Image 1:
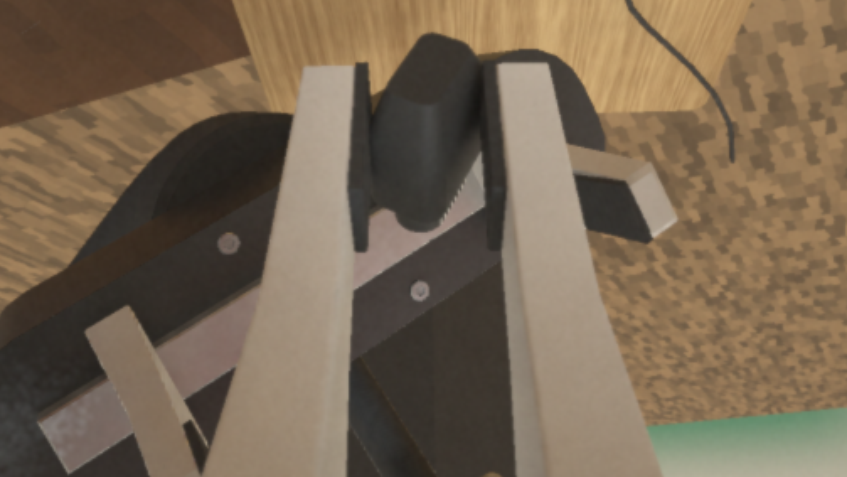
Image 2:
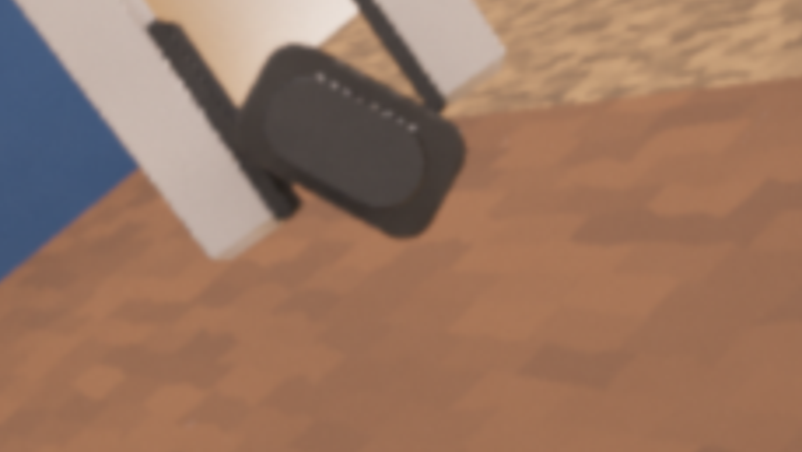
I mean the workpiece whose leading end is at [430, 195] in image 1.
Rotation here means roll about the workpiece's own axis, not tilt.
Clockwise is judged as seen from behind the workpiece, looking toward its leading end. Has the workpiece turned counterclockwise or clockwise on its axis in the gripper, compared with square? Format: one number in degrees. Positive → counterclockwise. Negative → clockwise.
-26.2

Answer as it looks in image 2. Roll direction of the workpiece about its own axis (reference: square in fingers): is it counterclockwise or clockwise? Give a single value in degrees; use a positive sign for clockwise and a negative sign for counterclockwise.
-26.2
